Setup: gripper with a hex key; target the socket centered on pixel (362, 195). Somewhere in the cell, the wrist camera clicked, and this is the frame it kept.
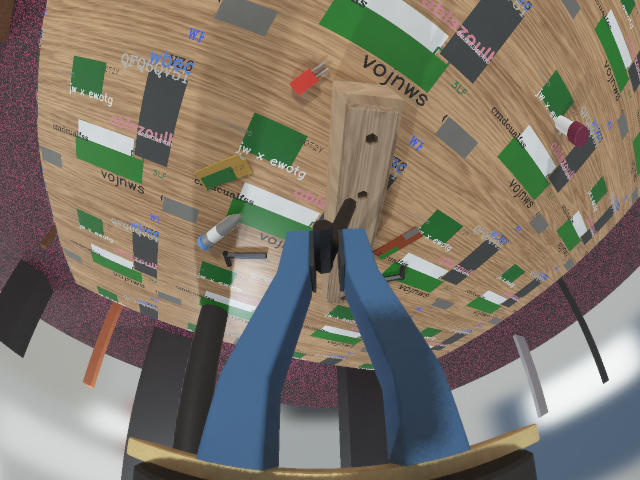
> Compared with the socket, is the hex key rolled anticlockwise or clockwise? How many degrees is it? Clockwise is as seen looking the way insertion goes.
anticlockwise, 5°
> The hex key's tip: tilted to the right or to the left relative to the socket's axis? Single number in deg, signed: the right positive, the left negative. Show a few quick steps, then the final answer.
Tip at [350, 203]
50 mm back along its center line: [322, 264]
If it were straight, that would be at [362, 278]
The difference has a component of 35.8 px to the left
At about 2.58 px/mm, that's 35.8 / 2.58 = 13.9 mm
Its back end leans asin(13.9 / 50) = 16° that way, so its tip points to the right
=> 16
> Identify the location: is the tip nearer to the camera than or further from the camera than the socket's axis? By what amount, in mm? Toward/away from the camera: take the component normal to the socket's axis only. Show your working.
Tip at [350, 203], socket at [362, 195]
Gap along the axis ≈ 25.7 mm
Pushed straight in, it lands at [346, 178]
Its miss has a component of 20.1 px nearer to the camera
Scale that way ≈ 1.34 px/mm
Offset = 20.1 / 1.34 = 15.0 mm
=> nearer, 15.0 mm
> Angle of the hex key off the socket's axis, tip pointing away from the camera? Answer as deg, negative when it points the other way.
11
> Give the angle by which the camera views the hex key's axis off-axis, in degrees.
31°
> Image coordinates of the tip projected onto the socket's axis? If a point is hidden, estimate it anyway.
[369, 221]
